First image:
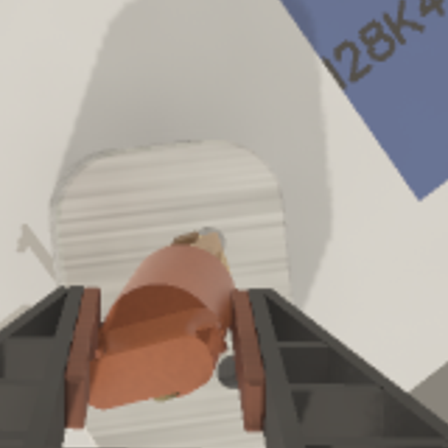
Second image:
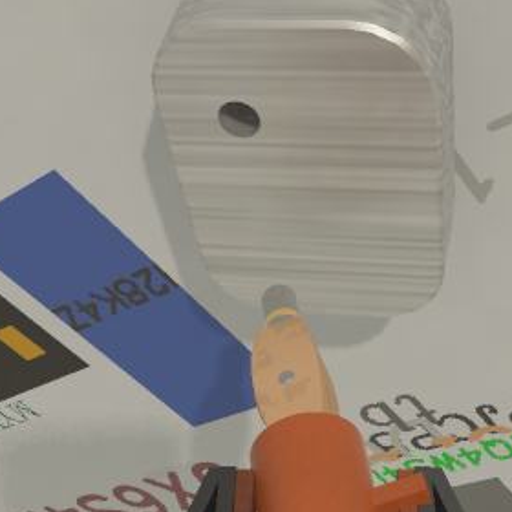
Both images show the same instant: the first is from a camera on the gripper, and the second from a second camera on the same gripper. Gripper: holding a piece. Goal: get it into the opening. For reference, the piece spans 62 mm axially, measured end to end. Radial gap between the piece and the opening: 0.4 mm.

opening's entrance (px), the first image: (233, 371)
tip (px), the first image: (209, 242)
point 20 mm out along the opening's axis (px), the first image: (263, 395)
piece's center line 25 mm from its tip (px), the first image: (188, 284)
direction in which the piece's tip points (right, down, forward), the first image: [0.19, -0.22, 0.96]
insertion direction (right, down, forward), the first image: [-0.13, -0.07, 0.99]
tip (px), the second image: (278, 297)
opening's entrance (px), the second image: (239, 119)
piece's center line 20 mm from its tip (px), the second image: (295, 391)
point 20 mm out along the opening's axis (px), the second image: (202, 223)
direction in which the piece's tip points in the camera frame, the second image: [-0.15, -0.71, 0.69]
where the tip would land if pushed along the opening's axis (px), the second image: (292, 247)
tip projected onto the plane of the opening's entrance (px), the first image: (196, 237)
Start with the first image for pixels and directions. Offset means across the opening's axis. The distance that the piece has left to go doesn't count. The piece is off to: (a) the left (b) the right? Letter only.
a
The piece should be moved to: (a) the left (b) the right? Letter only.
b
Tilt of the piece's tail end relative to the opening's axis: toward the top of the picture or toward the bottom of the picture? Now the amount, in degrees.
9.2° down
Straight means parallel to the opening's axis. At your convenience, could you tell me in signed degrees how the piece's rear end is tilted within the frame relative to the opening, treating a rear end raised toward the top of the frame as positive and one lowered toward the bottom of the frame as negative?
-9.2°
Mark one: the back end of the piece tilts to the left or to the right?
left
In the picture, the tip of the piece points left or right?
right
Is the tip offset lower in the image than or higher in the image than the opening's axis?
higher
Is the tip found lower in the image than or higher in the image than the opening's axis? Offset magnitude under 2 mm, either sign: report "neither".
higher
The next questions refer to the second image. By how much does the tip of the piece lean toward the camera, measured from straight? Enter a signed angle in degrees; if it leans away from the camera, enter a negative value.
-14.4°
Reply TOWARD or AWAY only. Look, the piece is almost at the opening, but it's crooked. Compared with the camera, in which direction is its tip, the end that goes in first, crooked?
AWAY
